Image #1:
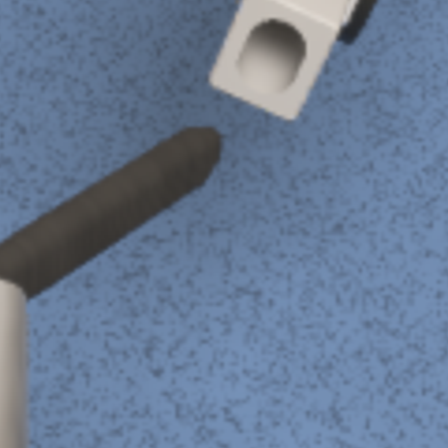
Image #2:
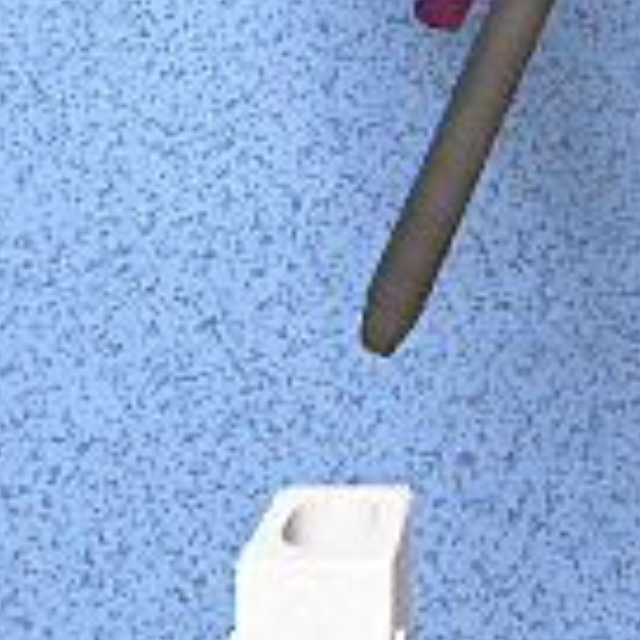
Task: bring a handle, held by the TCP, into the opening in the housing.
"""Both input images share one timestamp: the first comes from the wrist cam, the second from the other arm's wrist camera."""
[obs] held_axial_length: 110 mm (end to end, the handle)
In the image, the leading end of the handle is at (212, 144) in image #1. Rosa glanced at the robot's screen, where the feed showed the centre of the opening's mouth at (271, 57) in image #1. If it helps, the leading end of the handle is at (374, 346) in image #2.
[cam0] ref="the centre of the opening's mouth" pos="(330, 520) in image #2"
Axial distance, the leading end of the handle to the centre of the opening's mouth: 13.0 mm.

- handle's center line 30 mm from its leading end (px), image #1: (57, 244)
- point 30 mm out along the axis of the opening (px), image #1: (220, 193)
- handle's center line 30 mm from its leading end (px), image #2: (501, 50)
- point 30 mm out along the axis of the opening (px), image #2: (335, 170)
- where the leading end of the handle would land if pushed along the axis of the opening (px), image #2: (373, 489)
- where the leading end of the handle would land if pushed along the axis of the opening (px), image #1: (234, 90)

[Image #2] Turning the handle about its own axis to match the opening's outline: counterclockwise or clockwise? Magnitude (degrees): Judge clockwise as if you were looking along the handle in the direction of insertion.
clockwise, 16 degrees

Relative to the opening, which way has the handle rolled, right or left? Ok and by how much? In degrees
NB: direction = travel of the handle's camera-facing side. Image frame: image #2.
right, 16 degrees

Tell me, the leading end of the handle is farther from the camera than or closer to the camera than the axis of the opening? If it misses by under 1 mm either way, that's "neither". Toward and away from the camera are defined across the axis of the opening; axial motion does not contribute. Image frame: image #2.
farther

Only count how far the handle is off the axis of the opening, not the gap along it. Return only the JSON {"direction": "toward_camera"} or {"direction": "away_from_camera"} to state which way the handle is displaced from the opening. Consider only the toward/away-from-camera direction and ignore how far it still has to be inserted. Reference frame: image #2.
{"direction": "away_from_camera"}

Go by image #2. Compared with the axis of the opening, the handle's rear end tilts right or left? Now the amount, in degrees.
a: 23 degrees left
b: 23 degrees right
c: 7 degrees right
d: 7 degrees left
b

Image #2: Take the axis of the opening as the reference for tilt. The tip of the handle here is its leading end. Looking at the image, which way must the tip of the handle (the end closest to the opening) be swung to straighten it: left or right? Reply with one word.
right
